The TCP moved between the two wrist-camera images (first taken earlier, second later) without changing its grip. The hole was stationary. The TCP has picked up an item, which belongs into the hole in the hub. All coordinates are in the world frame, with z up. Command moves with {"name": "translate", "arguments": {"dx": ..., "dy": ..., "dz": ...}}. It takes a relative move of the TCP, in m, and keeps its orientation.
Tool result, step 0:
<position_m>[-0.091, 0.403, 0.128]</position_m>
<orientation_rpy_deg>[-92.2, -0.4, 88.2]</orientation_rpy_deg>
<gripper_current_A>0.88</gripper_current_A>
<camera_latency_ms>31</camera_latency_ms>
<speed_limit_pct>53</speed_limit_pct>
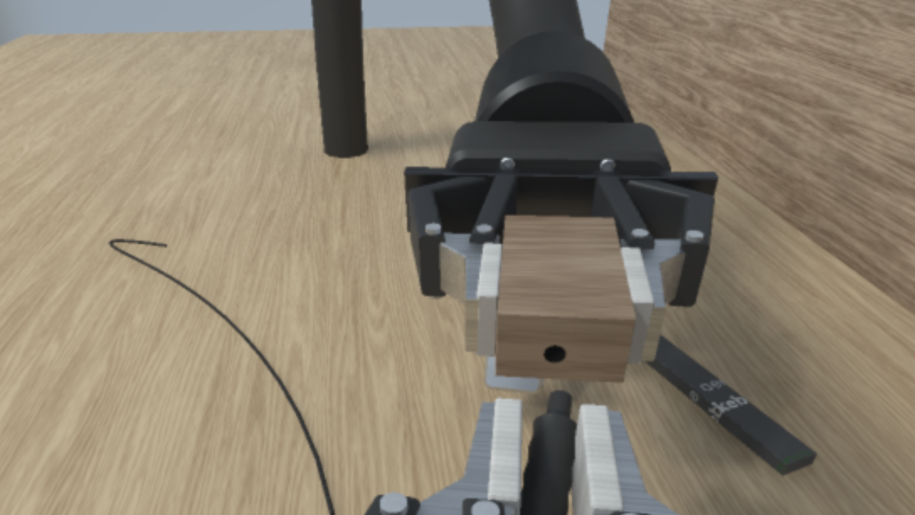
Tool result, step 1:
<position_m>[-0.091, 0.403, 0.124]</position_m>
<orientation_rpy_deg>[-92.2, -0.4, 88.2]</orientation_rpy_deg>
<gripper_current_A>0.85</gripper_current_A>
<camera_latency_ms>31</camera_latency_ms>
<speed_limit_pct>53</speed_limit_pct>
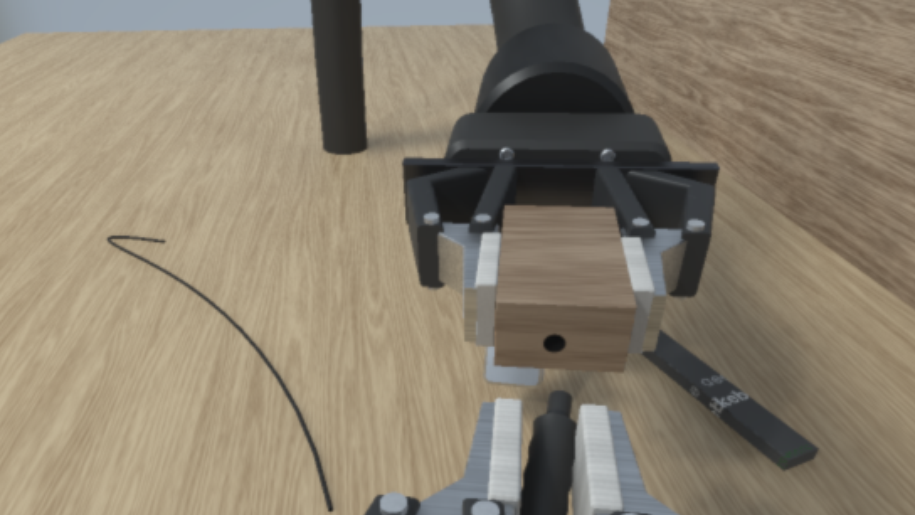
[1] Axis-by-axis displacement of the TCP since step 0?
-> [0.000, 0.000, -0.004]
